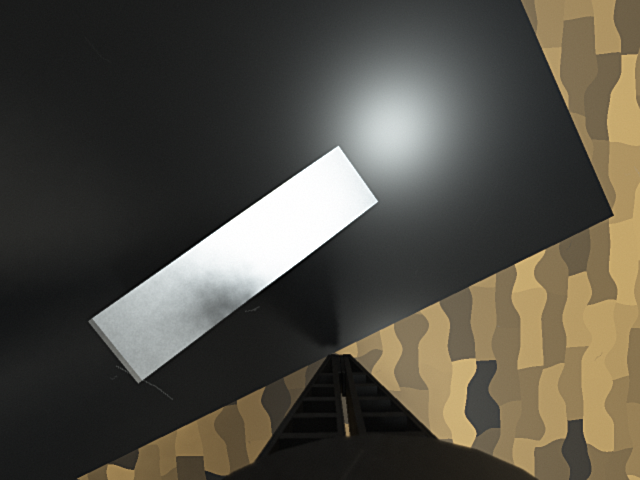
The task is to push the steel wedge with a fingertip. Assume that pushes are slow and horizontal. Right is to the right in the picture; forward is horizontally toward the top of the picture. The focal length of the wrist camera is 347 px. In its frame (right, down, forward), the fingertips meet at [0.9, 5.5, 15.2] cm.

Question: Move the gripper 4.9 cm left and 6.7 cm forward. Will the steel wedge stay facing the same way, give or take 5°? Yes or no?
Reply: No
